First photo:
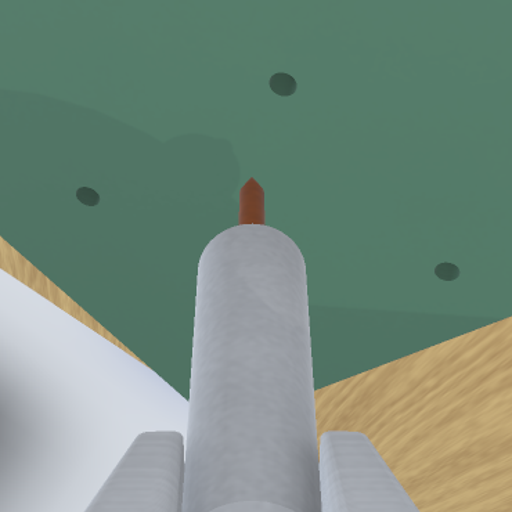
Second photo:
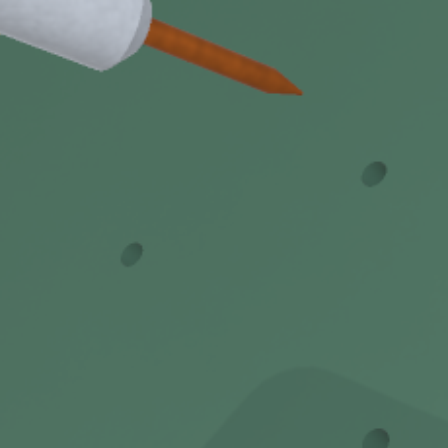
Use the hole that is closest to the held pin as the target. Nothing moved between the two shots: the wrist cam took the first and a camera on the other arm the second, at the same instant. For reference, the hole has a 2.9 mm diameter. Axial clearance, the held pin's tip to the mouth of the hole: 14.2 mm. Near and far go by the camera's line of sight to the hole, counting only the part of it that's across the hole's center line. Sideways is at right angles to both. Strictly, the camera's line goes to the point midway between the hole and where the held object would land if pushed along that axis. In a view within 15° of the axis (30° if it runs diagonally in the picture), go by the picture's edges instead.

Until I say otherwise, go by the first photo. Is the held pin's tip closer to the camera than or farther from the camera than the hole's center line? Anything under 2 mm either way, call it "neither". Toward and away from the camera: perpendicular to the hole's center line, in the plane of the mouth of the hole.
neither

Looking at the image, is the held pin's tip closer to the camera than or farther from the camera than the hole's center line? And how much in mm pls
0 mm

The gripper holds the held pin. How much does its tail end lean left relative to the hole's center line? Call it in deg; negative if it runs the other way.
-7.1

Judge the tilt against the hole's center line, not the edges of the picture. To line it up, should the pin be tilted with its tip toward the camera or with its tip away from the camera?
Tilt it 20.7° with its tip toward the camera.

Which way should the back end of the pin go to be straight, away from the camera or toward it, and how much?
Away from the camera, 20.7 degrees.
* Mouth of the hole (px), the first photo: (283, 84)
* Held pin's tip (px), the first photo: (251, 178)
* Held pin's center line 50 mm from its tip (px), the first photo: (251, 481)
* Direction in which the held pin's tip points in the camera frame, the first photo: [0.00, -0.61, 0.79]
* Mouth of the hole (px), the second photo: (373, 173)
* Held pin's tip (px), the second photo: (301, 93)
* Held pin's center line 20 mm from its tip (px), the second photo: (111, 16)
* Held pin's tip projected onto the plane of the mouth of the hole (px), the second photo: (377, 172)
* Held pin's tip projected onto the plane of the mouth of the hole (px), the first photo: (280, 86)

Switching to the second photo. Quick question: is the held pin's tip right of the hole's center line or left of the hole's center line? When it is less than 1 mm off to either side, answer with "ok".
ok
